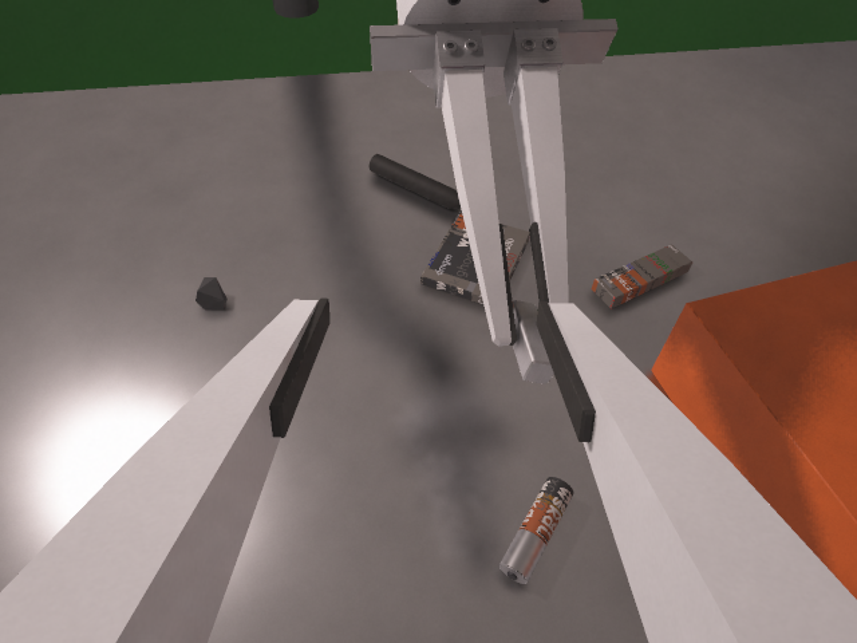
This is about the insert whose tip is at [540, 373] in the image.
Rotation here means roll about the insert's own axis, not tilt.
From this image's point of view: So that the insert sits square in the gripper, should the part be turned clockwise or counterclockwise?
counterclockwise

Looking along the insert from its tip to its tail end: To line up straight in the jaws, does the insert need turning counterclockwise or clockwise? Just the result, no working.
counterclockwise

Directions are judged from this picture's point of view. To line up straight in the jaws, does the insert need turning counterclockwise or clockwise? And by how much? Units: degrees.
counterclockwise, 17.0 degrees

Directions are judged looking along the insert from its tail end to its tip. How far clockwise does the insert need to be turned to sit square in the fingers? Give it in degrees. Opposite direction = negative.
17.0
